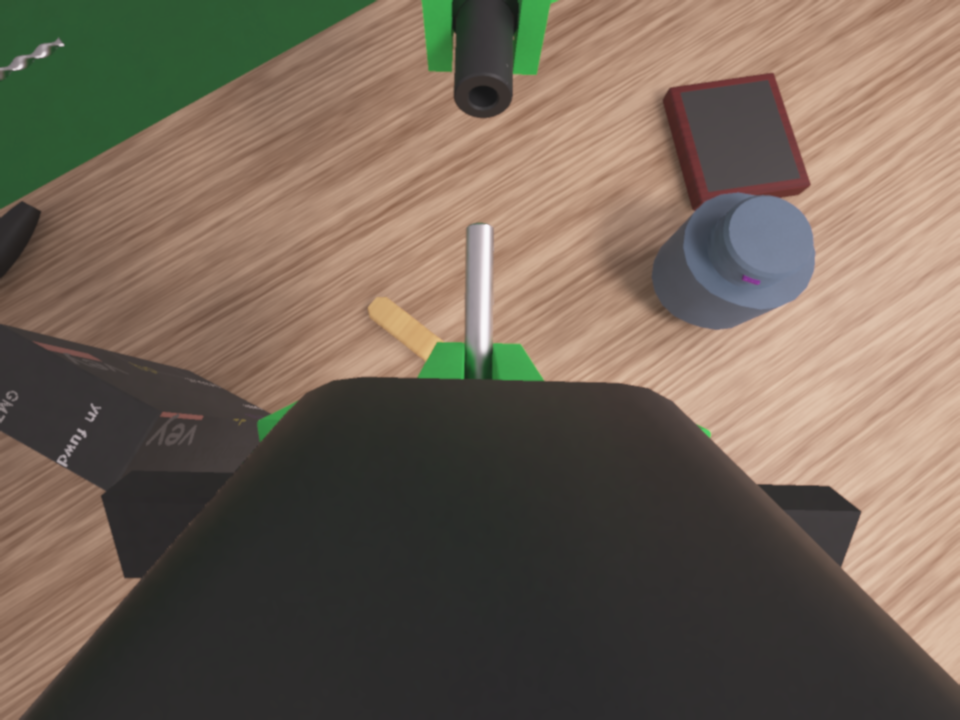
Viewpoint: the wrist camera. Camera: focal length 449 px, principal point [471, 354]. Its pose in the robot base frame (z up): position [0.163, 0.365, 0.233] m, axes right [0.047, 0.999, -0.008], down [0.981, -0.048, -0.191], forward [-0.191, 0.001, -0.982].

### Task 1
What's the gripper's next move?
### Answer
Swing the held piece's tail end 11° toward the viewer, pivoting on its leading end. Shift the held piece 1.8 mm toward the viewer. Then push it straight in.
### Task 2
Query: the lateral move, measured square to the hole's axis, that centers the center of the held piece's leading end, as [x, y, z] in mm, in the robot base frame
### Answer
[0.0, 0.1, 1.8]
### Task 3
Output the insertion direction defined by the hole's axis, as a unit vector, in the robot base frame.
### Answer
[-1.00, 0.07, -0.01]
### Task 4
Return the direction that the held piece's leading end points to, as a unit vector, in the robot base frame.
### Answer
[-0.98, 0.06, 0.17]
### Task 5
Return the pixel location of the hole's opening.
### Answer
[483, 98]
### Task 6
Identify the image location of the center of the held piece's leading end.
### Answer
[479, 226]
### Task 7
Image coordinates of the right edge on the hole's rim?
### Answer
[497, 98]
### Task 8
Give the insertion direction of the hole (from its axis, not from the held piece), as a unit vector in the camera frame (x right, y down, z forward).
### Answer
[0.03, -0.98, 0.20]
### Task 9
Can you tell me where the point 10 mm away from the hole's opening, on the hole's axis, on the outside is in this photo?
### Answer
[482, 137]
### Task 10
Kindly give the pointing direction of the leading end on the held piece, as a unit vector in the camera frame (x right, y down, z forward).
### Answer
[0.01, -1.00, 0.02]
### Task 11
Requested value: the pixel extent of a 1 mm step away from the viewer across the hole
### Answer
3.4
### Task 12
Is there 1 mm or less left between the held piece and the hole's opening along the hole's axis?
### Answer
no
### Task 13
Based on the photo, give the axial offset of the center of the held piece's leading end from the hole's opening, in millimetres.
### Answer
30.0 mm
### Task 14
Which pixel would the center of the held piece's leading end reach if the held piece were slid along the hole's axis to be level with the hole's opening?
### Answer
[482, 104]
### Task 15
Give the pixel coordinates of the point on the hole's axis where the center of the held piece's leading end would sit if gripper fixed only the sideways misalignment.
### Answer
[480, 222]
